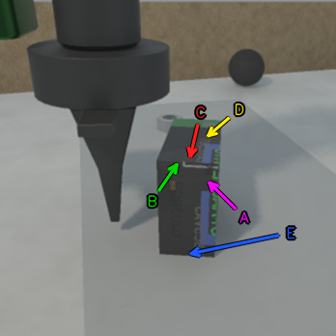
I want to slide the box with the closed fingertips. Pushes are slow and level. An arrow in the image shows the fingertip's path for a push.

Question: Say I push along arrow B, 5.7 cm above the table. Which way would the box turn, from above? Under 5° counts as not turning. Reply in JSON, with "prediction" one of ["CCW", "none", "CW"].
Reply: {"prediction": "none"}
